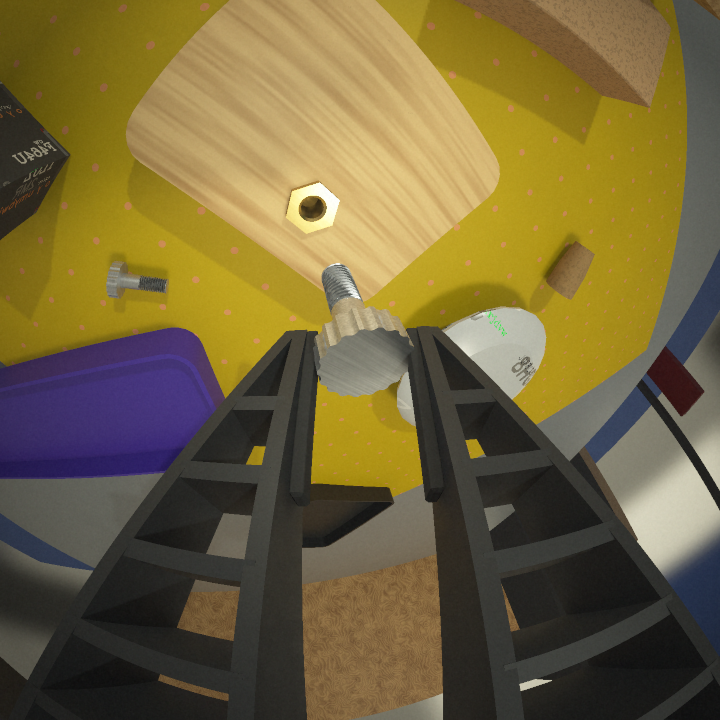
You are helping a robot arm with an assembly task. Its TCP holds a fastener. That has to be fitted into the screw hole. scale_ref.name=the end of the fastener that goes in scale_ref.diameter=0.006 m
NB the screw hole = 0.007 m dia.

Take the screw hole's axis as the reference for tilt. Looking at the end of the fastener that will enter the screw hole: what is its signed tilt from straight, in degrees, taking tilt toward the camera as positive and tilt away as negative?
3°

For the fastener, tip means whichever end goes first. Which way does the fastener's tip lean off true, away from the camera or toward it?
Toward

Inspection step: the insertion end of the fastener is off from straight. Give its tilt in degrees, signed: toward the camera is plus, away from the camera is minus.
3°
